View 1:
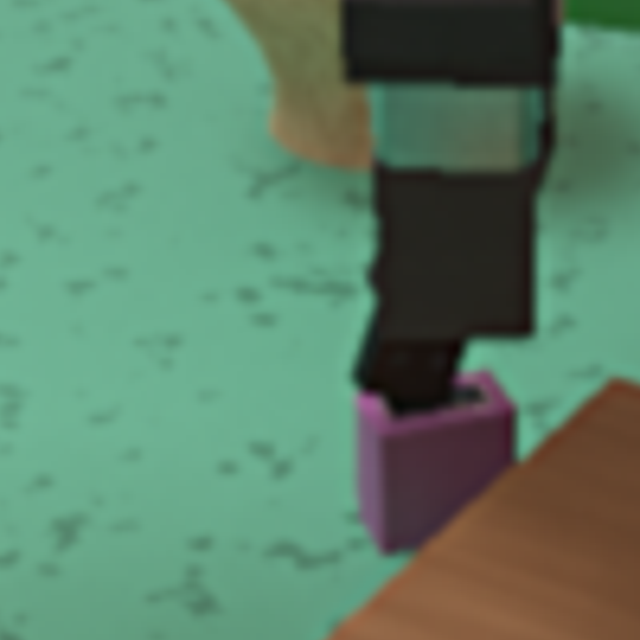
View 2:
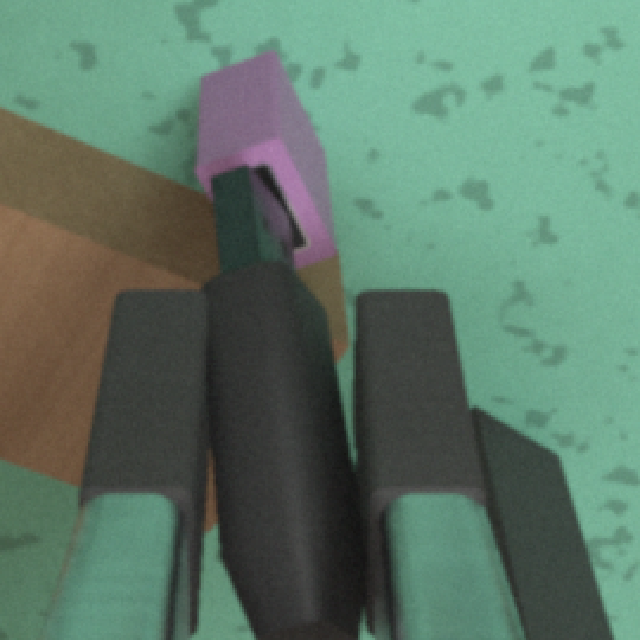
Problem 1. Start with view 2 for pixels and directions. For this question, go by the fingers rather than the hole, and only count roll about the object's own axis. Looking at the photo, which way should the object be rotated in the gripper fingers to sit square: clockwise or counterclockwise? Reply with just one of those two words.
clockwise
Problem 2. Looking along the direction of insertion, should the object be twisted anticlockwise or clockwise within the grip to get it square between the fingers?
clockwise
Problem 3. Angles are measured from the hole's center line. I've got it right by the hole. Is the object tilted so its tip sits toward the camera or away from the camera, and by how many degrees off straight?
Tip toward the camera, 18°
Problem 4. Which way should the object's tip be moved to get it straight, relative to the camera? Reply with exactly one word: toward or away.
away
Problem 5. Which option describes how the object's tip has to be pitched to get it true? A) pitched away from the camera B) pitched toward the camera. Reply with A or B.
A
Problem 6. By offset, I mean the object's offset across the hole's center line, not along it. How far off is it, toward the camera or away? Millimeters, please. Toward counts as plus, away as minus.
+4 mm
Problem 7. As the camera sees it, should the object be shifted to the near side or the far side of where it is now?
the far side
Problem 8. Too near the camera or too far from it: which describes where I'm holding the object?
Too near the camera.
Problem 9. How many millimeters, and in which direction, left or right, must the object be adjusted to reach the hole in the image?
2 mm, right
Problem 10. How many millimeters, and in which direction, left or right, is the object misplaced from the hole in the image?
2 mm, left
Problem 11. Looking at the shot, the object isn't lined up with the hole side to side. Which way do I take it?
Right
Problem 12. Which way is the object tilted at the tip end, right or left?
Left
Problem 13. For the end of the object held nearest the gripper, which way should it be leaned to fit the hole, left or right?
left
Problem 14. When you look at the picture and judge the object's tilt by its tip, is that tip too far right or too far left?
The tip is too far left.
